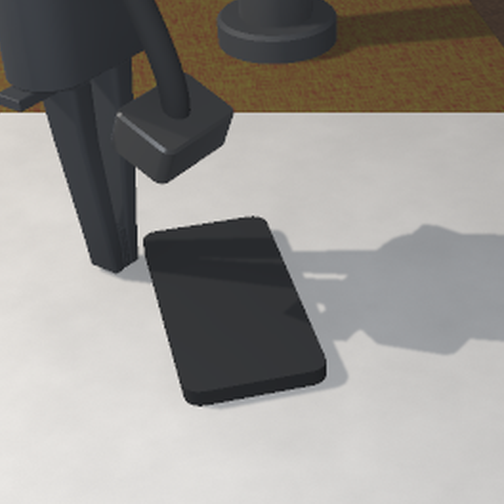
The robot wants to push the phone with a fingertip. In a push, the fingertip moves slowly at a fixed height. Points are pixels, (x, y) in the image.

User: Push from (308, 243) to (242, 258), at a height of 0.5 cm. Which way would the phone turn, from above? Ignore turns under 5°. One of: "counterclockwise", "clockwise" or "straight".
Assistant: counterclockwise
